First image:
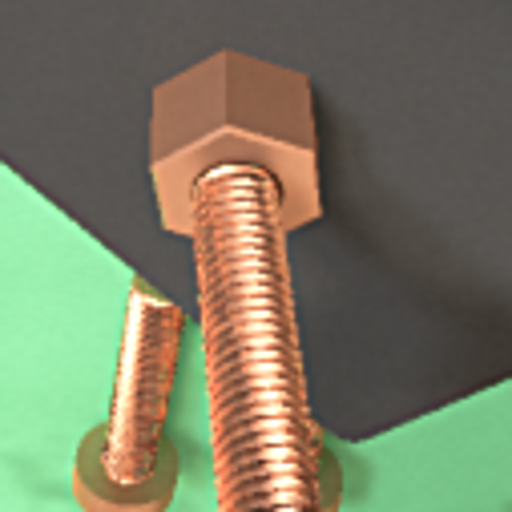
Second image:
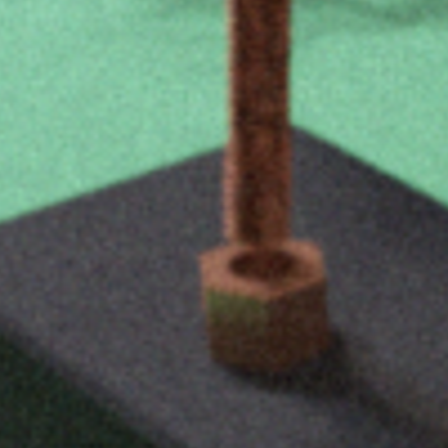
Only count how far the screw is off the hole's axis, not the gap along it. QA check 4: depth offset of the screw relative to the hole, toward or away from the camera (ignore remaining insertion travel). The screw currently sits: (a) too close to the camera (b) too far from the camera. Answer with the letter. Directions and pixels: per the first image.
a
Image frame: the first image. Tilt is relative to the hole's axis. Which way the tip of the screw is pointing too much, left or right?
It points too much to the left.
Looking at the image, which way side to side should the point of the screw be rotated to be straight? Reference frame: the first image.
Right
